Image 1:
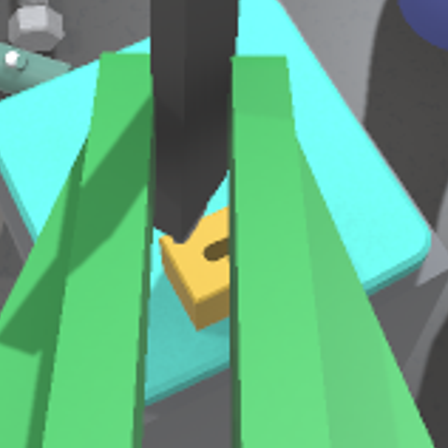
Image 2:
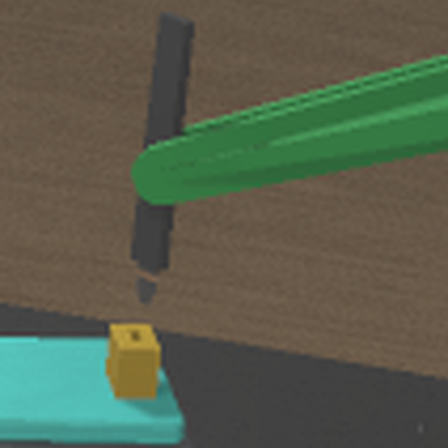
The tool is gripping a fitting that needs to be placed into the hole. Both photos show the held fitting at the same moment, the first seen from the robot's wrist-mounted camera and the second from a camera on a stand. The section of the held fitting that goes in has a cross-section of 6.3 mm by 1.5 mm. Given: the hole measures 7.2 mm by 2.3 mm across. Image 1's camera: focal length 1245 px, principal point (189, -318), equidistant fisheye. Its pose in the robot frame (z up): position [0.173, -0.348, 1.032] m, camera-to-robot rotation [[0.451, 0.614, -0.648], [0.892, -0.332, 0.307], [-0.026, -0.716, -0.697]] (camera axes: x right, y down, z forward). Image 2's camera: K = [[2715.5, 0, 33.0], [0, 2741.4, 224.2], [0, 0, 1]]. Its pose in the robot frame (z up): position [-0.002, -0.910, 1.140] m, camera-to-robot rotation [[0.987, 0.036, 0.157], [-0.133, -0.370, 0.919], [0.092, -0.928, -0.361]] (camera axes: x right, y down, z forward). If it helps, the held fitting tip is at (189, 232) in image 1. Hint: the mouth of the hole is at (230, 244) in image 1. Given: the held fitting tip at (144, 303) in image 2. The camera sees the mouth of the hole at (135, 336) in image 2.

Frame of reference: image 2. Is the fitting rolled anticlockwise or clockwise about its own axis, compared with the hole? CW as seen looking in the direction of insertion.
anticlockwise
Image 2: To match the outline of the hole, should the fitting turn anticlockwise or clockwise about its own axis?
clockwise
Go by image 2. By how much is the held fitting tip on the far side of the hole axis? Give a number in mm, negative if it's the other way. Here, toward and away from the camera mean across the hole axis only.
-5.1
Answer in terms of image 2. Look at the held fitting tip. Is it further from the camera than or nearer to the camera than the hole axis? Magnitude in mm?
nearer, 5.1 mm
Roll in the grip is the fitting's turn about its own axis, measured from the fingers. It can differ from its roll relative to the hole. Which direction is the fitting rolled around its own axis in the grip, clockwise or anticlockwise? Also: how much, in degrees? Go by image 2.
clockwise, 30.4 deg
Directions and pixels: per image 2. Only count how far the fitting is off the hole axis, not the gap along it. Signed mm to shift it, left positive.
1.1 mm
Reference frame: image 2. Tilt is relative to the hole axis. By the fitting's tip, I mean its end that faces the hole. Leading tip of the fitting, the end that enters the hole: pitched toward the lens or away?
Toward the lens
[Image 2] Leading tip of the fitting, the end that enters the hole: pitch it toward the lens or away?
Away
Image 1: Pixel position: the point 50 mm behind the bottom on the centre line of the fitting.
(196, 15)
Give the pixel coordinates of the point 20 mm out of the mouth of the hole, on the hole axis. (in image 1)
(230, 184)
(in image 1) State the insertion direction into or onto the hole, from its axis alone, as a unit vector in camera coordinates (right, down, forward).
[0.03, 0.72, 0.70]
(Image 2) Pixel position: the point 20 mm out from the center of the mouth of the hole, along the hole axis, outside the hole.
(144, 258)
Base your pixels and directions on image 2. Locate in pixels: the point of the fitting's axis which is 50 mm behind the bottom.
(167, 99)
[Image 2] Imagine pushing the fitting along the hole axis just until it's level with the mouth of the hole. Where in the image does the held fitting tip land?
(139, 345)
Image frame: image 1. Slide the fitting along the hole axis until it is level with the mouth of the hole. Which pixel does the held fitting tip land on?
(192, 262)
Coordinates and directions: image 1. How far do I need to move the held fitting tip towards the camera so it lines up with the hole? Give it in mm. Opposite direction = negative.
-2.2
